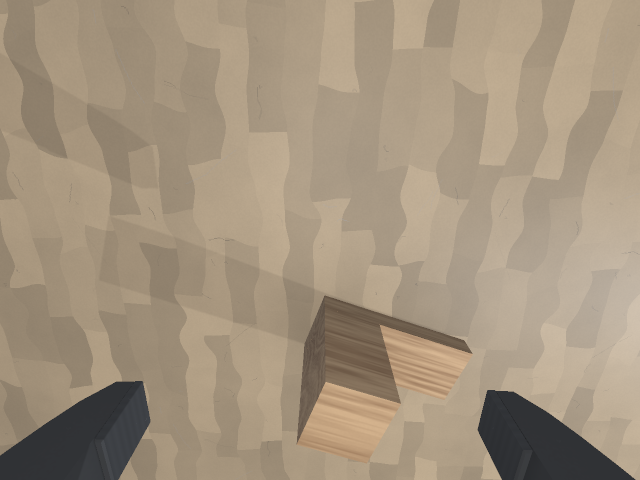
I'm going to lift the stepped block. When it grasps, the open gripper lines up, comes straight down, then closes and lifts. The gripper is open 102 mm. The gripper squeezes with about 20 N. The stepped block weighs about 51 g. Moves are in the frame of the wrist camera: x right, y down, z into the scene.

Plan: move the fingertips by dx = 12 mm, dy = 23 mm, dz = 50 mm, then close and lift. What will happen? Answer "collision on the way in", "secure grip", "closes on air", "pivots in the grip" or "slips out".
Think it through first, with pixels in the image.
Open fingertips: [229, 401] and [455, 406]
Their height above the table: 43 mm
Way in: clear.
The fingers overlap it by 20 mm from their tips.
Width at the pads: 34 mm
Once gripped, the pads press on it about 10° from head-on.
Weight: about 51 g
Center of mass: [362, 364], 15 mm horizontally from the middle of where it's gripped
The pads can hold that.
Answer: secure grip

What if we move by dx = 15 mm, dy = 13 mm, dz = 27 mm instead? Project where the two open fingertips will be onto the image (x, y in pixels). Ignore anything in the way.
[220, 402] and [486, 408]

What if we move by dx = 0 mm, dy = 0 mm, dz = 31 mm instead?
[187, 364] and [445, 370]
